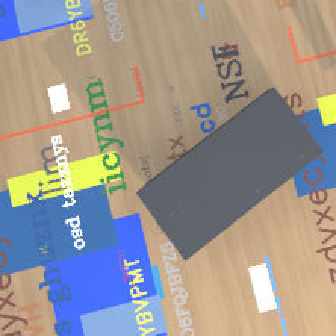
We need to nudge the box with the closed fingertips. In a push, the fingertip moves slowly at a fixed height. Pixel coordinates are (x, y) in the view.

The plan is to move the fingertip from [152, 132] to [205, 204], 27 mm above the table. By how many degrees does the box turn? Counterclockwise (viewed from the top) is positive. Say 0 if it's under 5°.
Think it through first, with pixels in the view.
In the view, it goes mostly down.
The center of mass is at [229, 168].
The push's line passes left of the center of mass.
Pushing down, left of the center of mass, turns it counterclockwise.
Answer: 39
